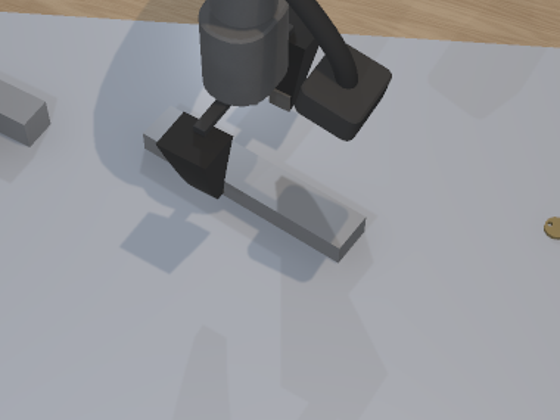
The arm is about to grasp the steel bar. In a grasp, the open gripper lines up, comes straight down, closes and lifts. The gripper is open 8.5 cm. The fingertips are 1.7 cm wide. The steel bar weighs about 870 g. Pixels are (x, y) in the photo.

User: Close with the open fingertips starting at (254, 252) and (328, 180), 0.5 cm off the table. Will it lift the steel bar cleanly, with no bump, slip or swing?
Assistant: No.
